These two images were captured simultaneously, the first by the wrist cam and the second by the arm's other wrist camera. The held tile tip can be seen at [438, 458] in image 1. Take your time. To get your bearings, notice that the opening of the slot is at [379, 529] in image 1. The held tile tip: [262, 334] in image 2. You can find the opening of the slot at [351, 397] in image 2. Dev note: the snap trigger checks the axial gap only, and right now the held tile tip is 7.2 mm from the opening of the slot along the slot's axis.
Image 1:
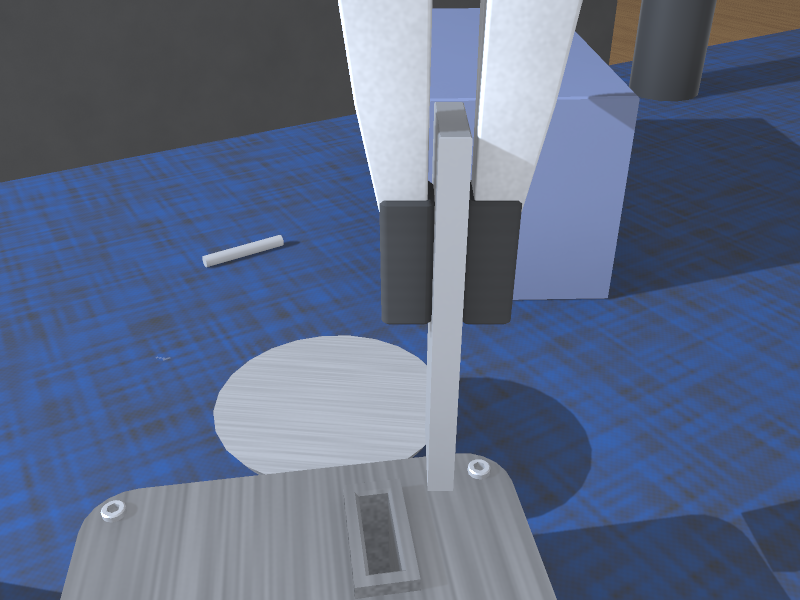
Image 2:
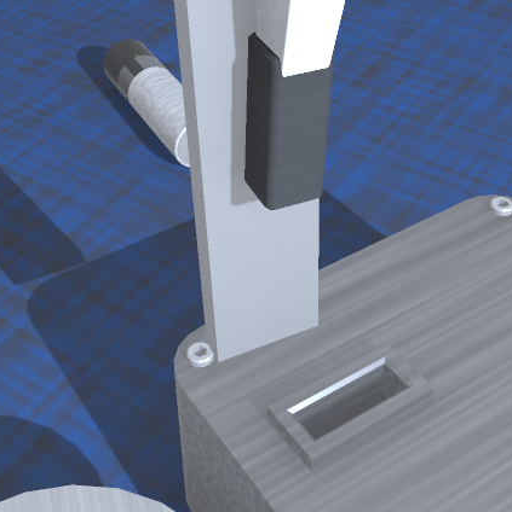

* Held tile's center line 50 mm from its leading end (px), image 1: [449, 191]
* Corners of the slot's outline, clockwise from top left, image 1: [358, 494], [387, 490], [402, 568], [369, 572]
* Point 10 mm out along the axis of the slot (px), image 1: [377, 486]
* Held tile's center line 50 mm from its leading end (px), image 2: [249, 31]
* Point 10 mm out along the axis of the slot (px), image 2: [355, 350]
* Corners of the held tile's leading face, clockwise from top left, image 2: [206, 343], [304, 307], [318, 326], [218, 363]
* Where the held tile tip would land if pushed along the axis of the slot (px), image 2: [263, 368]
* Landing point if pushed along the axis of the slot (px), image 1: [437, 488]

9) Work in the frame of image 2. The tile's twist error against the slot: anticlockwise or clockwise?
The twist error is clockwise.

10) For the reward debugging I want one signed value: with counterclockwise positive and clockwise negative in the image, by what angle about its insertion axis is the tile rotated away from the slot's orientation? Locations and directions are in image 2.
-9°

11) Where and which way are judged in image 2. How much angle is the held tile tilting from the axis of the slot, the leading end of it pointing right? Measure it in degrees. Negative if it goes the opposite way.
2

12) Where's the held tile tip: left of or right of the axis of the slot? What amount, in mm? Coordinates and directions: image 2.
Left, 13.1 mm

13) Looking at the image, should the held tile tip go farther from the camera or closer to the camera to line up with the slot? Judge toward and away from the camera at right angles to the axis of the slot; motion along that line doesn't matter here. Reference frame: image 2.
Closer

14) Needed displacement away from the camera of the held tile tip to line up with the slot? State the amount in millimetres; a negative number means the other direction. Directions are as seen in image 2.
-4.5

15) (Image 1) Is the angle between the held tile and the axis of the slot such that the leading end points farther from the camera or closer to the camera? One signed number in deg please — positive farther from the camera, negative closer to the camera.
-1
